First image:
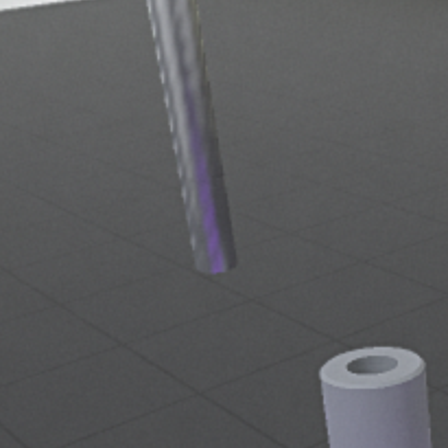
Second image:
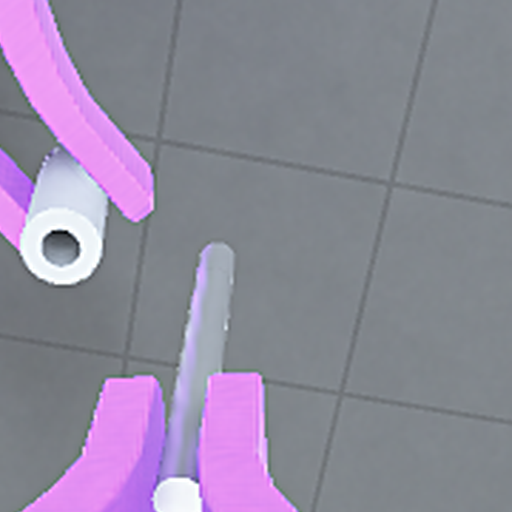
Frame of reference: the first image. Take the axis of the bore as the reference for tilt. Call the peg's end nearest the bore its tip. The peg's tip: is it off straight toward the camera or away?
Away, by 5°.
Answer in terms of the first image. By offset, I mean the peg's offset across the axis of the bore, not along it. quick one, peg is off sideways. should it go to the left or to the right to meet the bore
to the right
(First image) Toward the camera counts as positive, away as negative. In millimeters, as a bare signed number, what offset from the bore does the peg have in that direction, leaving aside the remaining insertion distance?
-16.5
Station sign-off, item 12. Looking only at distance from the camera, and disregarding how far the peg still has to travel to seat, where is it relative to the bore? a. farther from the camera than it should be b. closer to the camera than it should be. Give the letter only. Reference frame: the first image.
a
